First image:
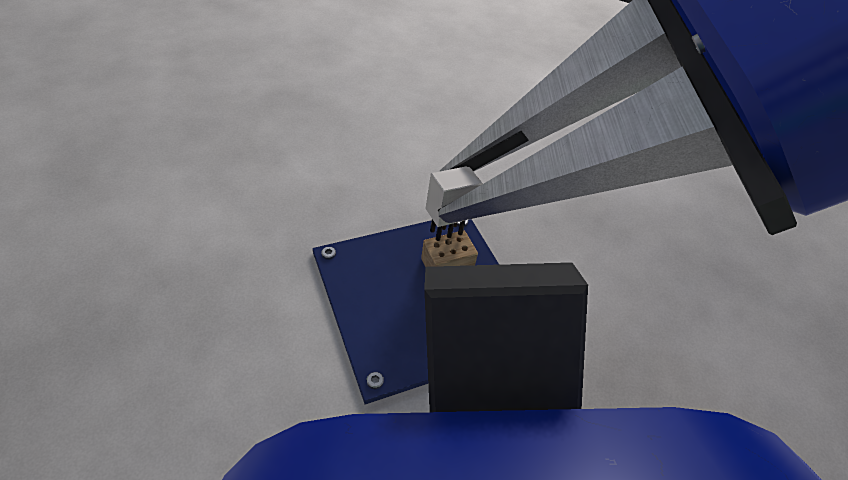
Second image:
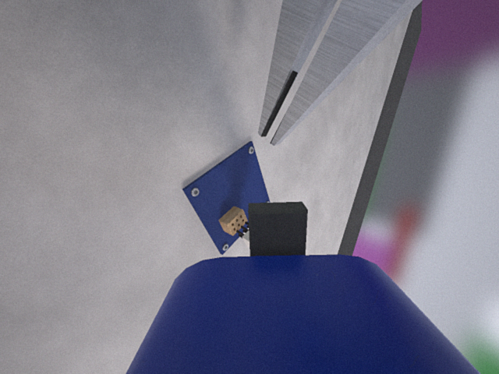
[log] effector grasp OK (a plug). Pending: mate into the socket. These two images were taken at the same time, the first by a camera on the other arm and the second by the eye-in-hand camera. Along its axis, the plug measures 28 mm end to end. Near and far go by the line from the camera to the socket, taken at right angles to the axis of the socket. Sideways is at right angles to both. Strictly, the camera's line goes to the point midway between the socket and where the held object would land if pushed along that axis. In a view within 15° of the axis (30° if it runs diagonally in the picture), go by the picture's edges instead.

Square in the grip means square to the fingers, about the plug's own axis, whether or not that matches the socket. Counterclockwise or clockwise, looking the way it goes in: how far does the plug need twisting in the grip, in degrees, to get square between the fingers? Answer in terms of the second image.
clockwise, 25 degrees
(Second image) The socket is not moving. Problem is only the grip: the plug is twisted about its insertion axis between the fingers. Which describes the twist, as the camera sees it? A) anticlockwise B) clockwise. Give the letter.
A
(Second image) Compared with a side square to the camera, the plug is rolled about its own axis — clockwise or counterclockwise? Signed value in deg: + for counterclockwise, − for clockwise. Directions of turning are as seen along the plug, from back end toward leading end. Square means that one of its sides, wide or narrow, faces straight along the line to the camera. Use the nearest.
-22
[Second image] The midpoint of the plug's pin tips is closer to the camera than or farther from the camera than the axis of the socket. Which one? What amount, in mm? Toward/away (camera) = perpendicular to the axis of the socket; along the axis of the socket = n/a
Farther, 4.8 mm
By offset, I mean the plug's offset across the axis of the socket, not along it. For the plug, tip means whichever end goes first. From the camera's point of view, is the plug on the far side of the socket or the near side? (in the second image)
The far side
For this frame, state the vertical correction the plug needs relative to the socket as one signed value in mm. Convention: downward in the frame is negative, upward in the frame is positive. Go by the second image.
+2.8 mm
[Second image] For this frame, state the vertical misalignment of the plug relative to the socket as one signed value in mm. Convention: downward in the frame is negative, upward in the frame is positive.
-2.8 mm
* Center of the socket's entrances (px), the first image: (450, 246)
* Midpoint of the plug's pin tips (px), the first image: (446, 232)
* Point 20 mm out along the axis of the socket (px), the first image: (457, 211)
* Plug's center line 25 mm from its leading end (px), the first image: (455, 184)
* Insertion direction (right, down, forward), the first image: [-0.09, 0.67, 0.74]
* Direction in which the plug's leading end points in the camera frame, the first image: [-0.11, 0.72, 0.69]
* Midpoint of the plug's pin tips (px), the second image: (242, 228)
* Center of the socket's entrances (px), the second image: (238, 222)
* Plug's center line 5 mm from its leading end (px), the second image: (246, 231)
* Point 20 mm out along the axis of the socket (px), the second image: (256, 231)
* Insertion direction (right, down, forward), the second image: [-0.71, -0.21, 0.67]
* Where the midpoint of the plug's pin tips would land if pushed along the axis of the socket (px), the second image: (240, 227)
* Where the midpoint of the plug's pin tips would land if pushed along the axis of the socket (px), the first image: (445, 236)
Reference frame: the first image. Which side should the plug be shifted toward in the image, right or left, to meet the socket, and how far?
Right, 2.8 mm
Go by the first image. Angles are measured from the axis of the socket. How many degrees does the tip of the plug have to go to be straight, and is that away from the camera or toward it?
4°, away from the camera
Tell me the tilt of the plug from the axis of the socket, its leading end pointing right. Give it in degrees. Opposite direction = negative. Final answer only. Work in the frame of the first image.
-1
